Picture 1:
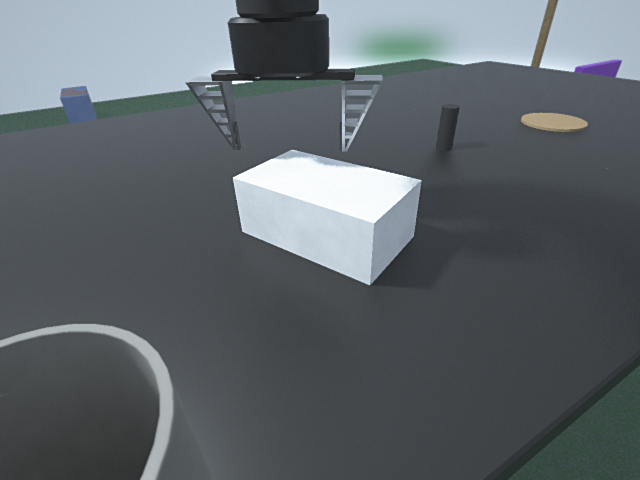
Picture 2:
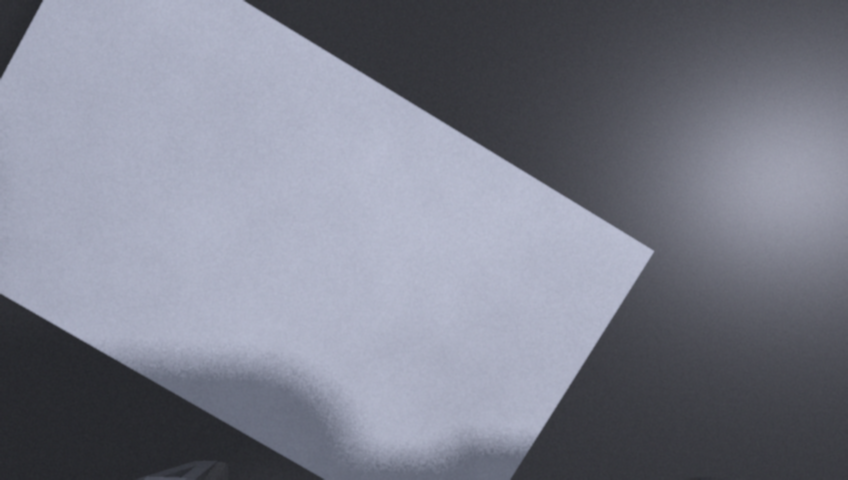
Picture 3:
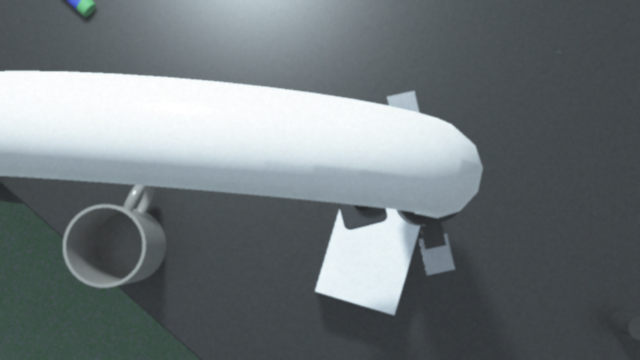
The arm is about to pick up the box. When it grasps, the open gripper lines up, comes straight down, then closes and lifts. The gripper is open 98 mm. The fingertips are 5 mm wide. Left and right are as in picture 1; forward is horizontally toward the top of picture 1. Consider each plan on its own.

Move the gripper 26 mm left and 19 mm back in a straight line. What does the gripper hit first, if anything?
Nothing

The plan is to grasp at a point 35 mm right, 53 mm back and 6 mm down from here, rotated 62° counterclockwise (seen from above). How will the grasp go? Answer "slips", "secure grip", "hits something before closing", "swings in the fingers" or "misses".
misses

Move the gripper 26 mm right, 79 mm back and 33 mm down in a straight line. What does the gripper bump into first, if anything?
The box
